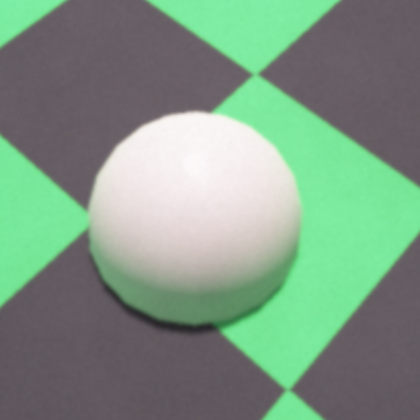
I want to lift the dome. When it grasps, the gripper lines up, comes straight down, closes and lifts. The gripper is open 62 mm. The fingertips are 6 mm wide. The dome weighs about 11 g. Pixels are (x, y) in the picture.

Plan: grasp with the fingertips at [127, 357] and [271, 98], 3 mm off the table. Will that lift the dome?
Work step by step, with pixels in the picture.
Way in: clear.
The fingers overlap it by 18 mm from their tips.
Width at the pads: 40 mm
Once gripped, the pads press on it about 5° from head-on.
Weight: about 11 g
Center of mass: [195, 200], 2 mm horizontally from the middle of where it's gripped
The pads can hold that.
Answer: Yes.
